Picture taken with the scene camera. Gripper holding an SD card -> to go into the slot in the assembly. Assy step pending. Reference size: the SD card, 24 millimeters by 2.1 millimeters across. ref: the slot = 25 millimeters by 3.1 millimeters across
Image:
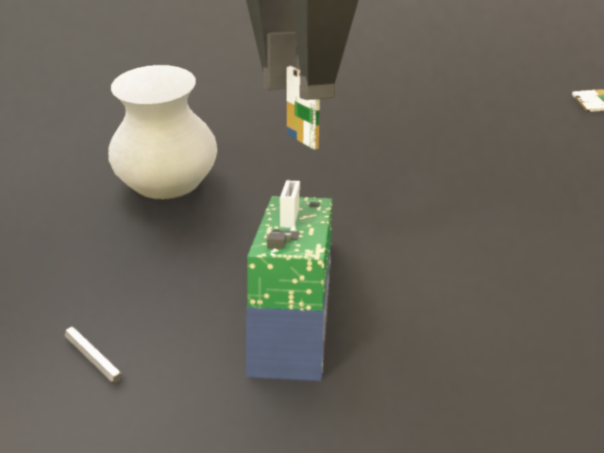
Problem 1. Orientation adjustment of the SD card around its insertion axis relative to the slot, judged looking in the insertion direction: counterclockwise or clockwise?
clockwise

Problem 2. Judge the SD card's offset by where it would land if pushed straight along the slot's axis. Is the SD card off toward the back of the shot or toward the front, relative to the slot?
Toward the back

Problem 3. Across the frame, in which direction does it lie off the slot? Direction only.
right

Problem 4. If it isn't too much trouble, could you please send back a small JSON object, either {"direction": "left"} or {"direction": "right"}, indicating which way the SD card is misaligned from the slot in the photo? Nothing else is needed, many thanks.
{"direction": "right"}

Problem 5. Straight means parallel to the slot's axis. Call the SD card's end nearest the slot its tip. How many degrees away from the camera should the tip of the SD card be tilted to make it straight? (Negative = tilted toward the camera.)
-7°

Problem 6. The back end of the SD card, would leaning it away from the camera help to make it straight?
Yes
